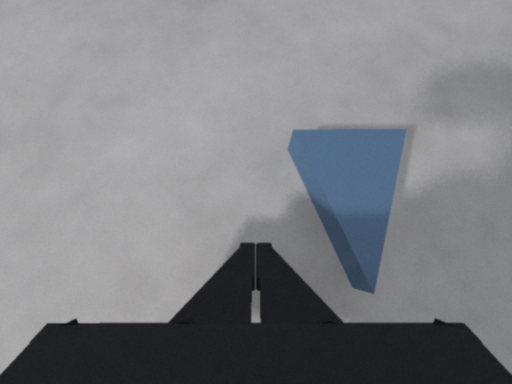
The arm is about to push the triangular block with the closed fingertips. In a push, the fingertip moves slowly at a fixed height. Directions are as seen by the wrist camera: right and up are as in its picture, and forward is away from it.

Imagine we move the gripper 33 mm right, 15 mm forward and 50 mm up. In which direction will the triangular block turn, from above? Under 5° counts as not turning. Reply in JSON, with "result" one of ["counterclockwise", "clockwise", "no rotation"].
{"result": "clockwise"}
